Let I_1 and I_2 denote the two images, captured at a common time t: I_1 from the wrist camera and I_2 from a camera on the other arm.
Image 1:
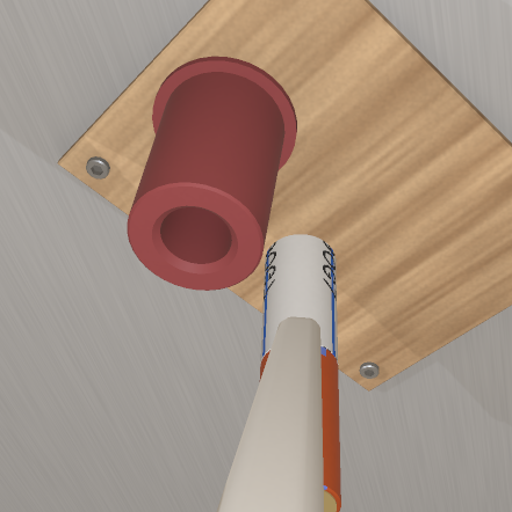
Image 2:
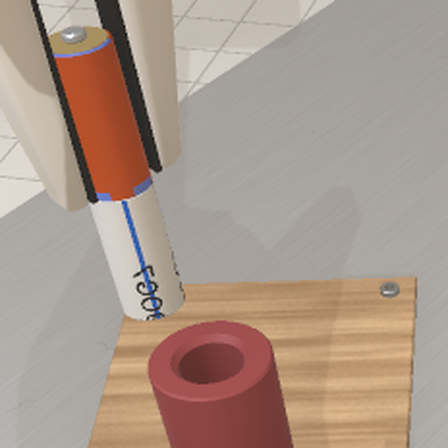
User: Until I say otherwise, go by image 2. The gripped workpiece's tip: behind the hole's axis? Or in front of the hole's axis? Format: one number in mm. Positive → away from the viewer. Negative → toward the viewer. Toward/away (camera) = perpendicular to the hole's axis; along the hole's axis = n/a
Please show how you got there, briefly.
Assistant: Image 2: leading end at (154, 305), hole at (210, 358)
Image 1: leading end at (300, 259), hole at (194, 240)
Let g be the gap along the axis, d the offset away from image 2's camera, and s the offset to the right in image 2
s ≈ -6.4 mm
In image 2 it looks 10.4 mm out along the axis: 0.8 g + 0.6 d + 0.01 s = 10.4
In image 1 it looks 15.7 mm across the axis (right is positive): 0.98 d - 0.18 s = 15.7
Solving: g = 1.9 mm, d = 14.8 mm
=> 14.8
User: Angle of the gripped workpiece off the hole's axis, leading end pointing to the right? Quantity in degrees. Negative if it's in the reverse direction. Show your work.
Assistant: Leading end at (154, 305)
30 mm back along its center line: (103, 133)
If it were straight, that would be at (107, 140)
The difference has a component of 2.0 px to the left
At about 6.7 px/mm, that's 2.0 / 6.7 = 0.3 mm
Its tail end leans asin(0.3 / 30) = 1° that way, so its leading end points to the right
=> 1
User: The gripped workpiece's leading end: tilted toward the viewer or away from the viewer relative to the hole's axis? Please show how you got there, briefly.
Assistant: If it were straight, the gripped workpiece would be seen about 55° from end-on
It's seen about 61° from end-on
Its tail end leans 61 - 55 = 6° away from the viewer, so its leading end points toward the viewer
=> Toward
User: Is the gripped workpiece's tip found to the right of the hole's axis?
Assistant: No
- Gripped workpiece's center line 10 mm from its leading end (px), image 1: (300, 307)
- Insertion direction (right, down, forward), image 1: [0.09, -0.75, 0.66]
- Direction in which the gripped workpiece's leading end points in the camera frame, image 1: [0.00, -0.77, 0.64]
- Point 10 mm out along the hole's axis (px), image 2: (197, 308)
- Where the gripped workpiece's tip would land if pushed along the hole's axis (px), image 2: (157, 314)
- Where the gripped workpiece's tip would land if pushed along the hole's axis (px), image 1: (301, 250)
